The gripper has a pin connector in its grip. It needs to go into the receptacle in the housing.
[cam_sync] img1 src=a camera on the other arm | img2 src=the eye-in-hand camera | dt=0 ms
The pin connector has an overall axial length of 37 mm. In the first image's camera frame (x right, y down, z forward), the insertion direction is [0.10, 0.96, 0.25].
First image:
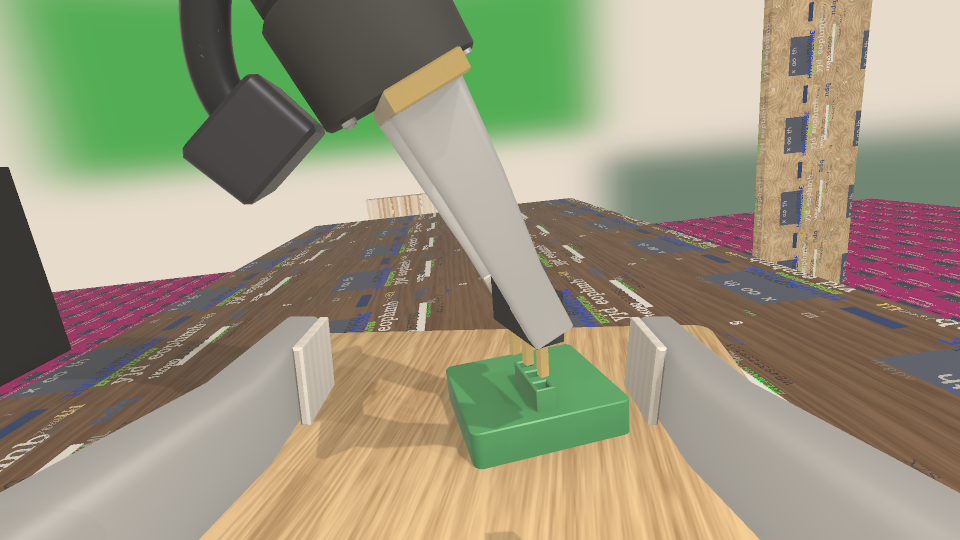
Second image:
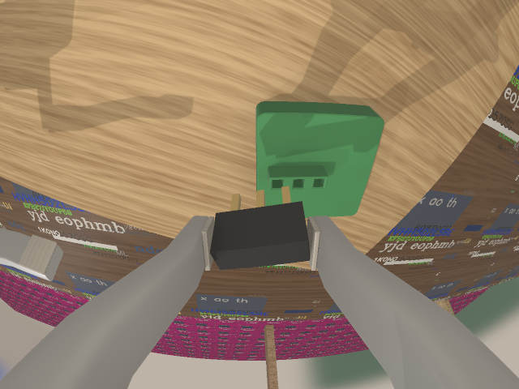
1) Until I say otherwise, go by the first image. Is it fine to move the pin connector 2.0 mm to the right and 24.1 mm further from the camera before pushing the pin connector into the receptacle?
No. Tilt the pin connector's back end 2.4° further from the camera, pivoting on its leading end. Turn it 11.2° clockwise, as seen from its back end. Then make that move, and guide it straight in.
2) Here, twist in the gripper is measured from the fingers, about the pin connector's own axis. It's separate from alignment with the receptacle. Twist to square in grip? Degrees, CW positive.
+11.0°
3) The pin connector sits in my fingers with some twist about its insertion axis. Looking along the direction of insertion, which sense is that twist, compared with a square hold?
Counterclockwise
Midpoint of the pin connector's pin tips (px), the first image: (528, 363)
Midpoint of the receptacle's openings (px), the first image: (533, 373)
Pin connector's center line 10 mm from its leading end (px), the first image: (527, 342)
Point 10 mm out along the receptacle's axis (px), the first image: (531, 354)
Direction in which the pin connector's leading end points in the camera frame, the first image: [0.08, 0.95, 0.29]
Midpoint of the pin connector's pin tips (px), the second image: (260, 192)
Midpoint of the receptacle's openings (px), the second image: (298, 184)
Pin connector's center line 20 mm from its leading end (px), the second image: (260, 224)
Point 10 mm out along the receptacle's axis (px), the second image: (302, 195)
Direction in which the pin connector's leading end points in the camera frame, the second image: [0.00, -0.66, 0.75]
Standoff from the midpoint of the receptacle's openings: 17.3 mm
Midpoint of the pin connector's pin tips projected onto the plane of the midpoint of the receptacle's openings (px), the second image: (259, 172)
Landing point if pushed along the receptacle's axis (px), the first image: (531, 398)
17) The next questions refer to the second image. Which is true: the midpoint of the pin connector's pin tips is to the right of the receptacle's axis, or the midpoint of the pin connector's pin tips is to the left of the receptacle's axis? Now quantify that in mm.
20.3 mm left
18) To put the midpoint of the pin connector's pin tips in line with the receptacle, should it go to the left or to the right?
Right
